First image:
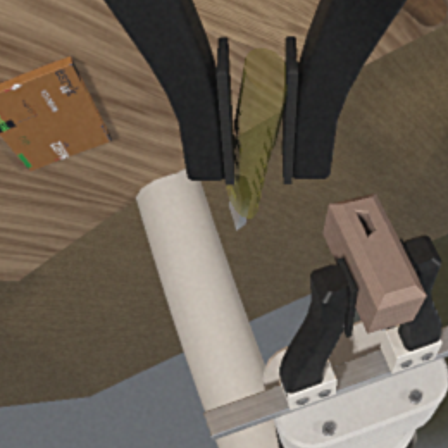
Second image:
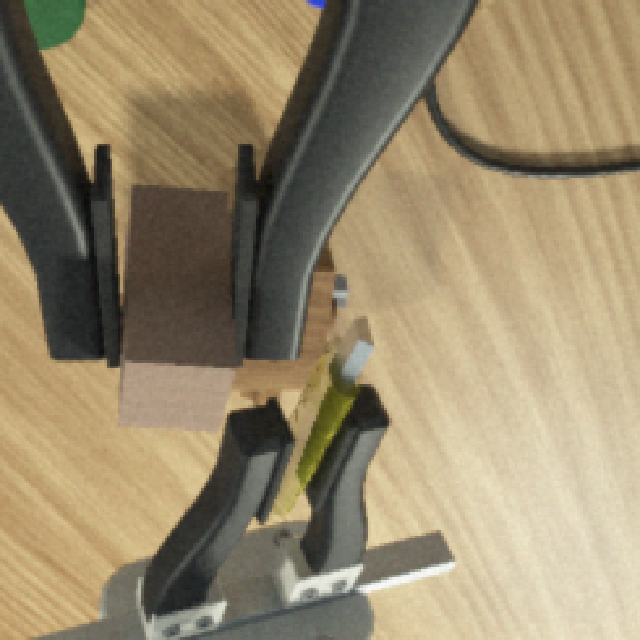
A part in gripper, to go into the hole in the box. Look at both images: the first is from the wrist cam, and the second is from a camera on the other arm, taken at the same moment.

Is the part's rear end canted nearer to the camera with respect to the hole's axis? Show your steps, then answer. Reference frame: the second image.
Leading end at (363, 329)
30 mm back along its center line: (304, 439)
If it were straight, that would be at (318, 433)
The difference has a component of 10.3 px nearer to the camera
At about 4.47 px/mm, that's 10.3 / 4.47 = 2.3 mm
Its rear end leans asin(2.3 / 30) = 4° that way, so its leading end points further from the camera
Answer: Yes
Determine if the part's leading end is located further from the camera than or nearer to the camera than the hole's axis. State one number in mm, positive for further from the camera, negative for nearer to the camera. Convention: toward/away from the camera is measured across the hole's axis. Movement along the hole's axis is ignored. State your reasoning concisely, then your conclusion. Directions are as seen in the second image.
The second image: leading end at (363, 329), hole at (169, 311)
The first image: leading end at (237, 217), hole at (366, 221)
Let g be the gap along the axis, d the offset away from the second image's camera, and s the offset to the right in the second image
s ≈ 28.2 mm
In the second image it looks -2.8 mm out along the axis: 0.66 g - 0.75 d + 0.11 s = -2.8
In the first image it looks -7.4 mm out along the axis: 0.58 g + 0.49 d - 0.65 s = -7.4
Solving: g = 7.0 mm, d = 14.0 mm
Answer: 14.0
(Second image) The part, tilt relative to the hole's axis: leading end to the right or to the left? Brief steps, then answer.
Leading end at (363, 329)
30 mm back along its center line: (304, 439)
If it were straight, that would be at (318, 433)
The difference has a component of 12.9 px to the left
At about 5.59 px/mm, that's 12.9 / 5.59 = 2.3 mm
Its rear end leans asin(2.3 / 30) = 4° that way, so its leading end points to the right
Answer: Right
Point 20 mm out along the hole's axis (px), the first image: (382, 171)
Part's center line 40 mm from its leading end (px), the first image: (262, 97)
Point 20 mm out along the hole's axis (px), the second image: (155, 392)
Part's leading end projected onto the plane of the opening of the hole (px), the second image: (376, 301)
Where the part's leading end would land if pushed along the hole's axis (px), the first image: (237, 233)
